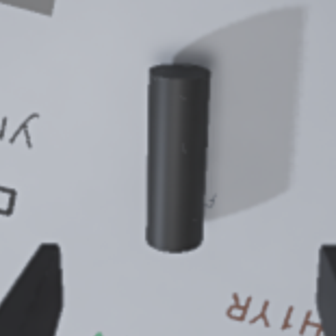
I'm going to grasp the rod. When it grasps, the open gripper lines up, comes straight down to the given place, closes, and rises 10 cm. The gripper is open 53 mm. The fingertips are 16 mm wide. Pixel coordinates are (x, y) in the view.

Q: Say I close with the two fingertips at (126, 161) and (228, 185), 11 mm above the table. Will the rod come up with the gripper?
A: Yes
